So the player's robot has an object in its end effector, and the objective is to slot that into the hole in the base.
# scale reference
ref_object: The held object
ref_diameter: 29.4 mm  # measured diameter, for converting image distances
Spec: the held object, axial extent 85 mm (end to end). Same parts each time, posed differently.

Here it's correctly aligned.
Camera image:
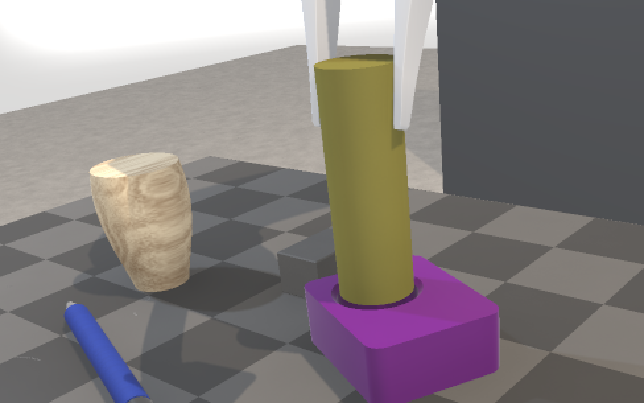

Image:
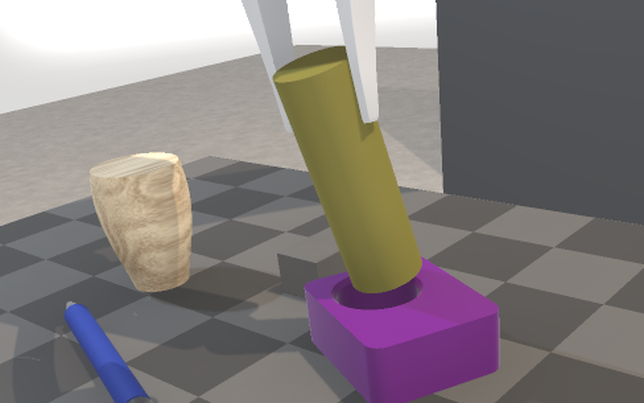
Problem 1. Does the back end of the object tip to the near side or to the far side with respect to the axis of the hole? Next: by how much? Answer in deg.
Near side, 7°
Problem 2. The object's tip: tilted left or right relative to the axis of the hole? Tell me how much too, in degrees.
Right, 13°
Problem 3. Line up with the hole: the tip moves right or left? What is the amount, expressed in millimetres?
Left, 4.5 mm
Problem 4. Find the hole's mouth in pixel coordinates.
[377, 289]
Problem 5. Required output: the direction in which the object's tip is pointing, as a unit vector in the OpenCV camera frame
[0.30, 0.77, 0.57]
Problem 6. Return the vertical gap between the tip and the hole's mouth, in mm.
3.9 mm

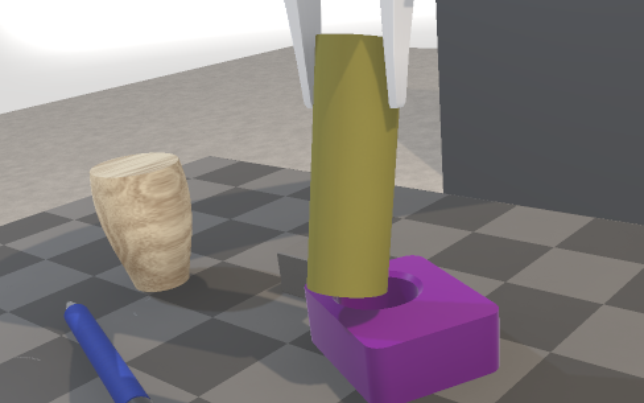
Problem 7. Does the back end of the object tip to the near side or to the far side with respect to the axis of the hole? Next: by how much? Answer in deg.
Far side, 12°
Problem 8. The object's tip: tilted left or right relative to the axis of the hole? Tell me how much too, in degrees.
Left, 9°
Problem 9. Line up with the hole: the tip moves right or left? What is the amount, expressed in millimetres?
Right, 11.2 mm
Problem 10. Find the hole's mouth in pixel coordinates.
[377, 289]
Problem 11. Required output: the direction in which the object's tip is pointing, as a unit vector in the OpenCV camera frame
[-0.06, 0.95, 0.30]
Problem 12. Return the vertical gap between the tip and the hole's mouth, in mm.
10.1 mm

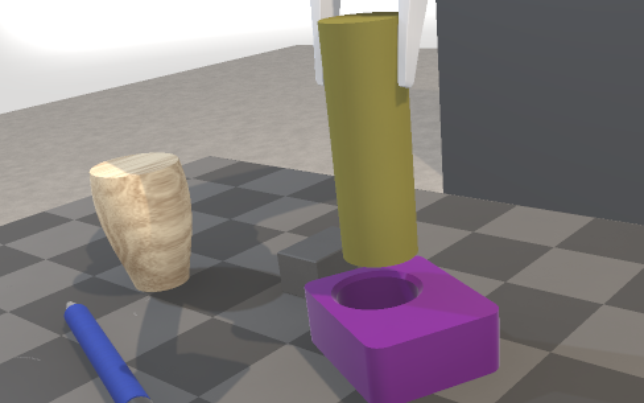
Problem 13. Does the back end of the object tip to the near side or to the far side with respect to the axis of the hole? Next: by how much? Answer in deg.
0°
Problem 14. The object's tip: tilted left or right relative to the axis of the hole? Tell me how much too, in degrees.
0°
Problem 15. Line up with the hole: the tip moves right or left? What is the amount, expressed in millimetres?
Left, 2.6 mm
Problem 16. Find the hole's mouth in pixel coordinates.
[377, 289]
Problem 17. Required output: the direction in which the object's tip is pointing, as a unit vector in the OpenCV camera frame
[0.08, 0.87, 0.49]
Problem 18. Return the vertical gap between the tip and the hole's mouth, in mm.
13.2 mm

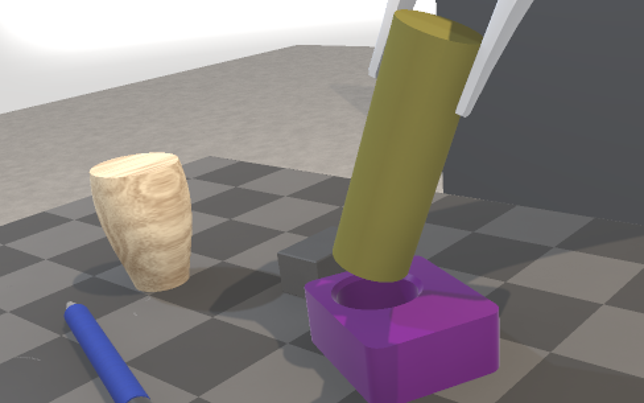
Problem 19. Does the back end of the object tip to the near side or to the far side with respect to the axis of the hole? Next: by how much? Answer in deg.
Near side, 8°
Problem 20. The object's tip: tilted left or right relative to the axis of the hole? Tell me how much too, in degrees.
Left, 19°
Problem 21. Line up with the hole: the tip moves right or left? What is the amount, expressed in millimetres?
Right, 1.3 mm
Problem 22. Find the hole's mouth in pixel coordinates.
[377, 289]
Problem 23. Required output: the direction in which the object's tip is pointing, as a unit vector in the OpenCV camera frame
[-0.26, 0.78, 0.57]
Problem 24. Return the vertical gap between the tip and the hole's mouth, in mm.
16.6 mm

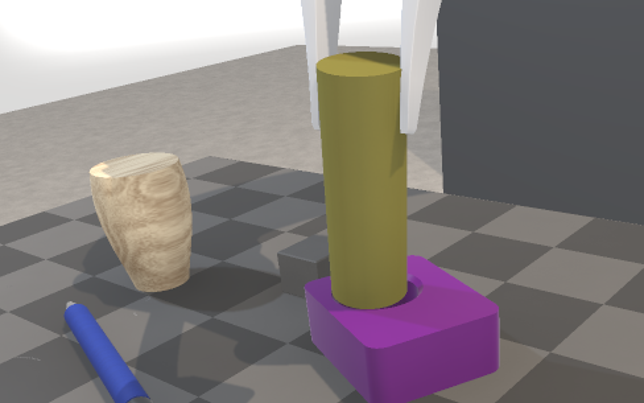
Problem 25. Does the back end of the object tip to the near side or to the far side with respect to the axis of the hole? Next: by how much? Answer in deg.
Near side, 6°
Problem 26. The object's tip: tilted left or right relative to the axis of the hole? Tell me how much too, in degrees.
Left, 3°
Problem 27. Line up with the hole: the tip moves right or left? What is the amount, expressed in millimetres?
Right, 2.9 mm
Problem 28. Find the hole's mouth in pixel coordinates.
[377, 289]
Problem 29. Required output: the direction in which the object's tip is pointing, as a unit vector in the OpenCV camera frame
[0.02, 0.81, 0.58]
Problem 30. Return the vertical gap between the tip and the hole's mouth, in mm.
2.0 mm

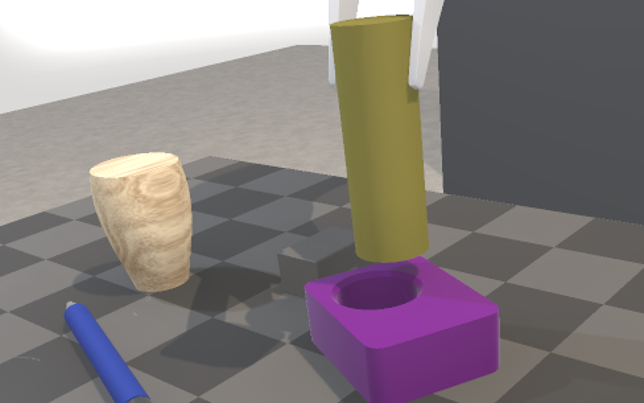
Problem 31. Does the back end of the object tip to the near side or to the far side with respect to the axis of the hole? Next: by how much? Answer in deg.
Far side, 1°
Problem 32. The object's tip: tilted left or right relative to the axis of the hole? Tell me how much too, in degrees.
Right, 1°
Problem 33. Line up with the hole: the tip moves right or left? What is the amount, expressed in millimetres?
Left, 7.4 mm
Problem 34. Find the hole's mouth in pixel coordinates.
[377, 289]
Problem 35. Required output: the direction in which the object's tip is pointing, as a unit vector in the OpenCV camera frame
[0.09, 0.88, 0.47]
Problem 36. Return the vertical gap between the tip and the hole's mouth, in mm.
11.1 mm

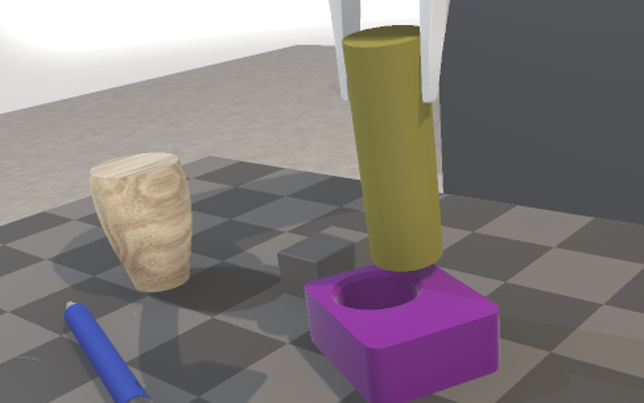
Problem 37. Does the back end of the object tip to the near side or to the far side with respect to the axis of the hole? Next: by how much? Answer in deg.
Near side, 6°
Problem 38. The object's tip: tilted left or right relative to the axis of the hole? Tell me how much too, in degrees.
Right, 2°
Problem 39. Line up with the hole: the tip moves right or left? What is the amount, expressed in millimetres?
Left, 13.1 mm
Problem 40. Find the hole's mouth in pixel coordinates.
[377, 289]
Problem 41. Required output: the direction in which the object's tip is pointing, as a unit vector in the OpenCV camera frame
[0.12, 0.81, 0.57]
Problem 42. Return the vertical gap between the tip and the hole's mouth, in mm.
6.9 mm
